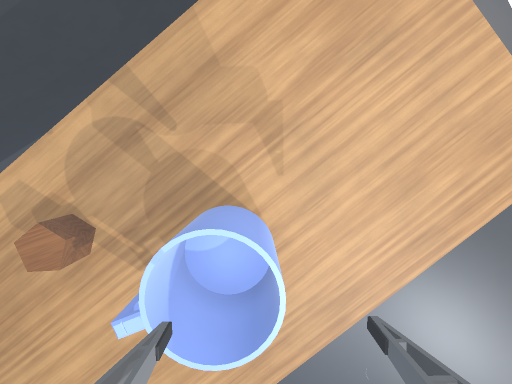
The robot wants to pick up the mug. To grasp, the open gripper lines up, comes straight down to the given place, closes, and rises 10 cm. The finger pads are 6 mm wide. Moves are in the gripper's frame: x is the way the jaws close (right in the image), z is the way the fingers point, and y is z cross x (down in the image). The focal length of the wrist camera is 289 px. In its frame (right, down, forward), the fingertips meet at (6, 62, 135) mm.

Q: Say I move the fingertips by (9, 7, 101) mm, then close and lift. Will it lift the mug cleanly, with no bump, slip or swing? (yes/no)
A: yes

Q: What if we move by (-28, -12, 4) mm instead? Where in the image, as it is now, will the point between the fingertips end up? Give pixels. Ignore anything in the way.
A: (209, 297)

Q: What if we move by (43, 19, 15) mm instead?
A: (350, 342)

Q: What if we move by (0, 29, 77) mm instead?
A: (265, 304)

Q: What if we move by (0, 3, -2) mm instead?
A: (270, 333)
